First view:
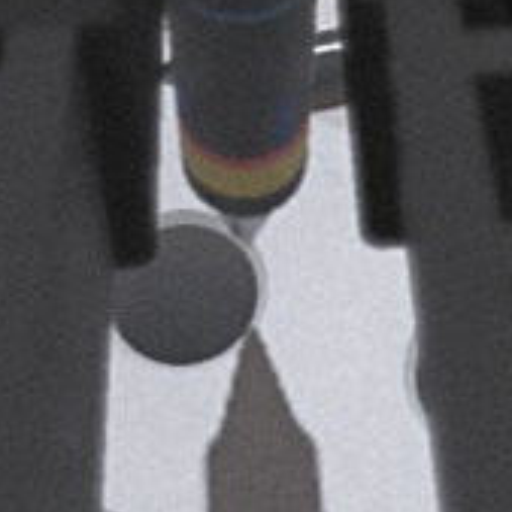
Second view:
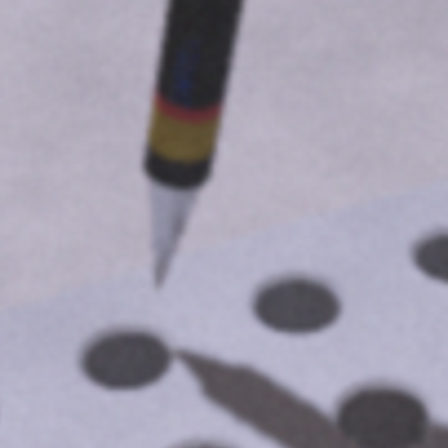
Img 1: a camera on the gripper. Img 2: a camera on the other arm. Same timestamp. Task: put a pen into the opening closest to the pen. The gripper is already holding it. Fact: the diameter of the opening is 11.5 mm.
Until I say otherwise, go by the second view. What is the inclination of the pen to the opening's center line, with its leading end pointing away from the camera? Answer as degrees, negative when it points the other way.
5

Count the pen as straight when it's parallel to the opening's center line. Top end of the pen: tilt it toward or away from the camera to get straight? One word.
away

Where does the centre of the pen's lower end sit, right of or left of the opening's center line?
Right

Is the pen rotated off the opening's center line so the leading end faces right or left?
Left

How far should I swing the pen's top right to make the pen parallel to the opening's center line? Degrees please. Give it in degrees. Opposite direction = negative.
-10

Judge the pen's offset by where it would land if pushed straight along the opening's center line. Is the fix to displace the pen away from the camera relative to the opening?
No

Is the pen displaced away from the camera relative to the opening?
Yes
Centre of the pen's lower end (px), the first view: (246, 241)
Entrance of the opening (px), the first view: (181, 288)
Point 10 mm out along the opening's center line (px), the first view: (166, 228)
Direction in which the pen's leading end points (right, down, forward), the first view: [0.06, 0.48, 0.87]
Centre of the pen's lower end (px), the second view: (158, 288)
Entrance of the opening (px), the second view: (127, 356)
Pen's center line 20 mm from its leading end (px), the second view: (178, 164)
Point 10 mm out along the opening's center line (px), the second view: (121, 294)
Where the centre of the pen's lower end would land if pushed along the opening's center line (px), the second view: (161, 336)
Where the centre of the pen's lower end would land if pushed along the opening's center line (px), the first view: (255, 289)

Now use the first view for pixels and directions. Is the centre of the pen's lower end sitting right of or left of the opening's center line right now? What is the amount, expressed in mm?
5 mm right

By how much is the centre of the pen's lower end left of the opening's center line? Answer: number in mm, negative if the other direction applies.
-5
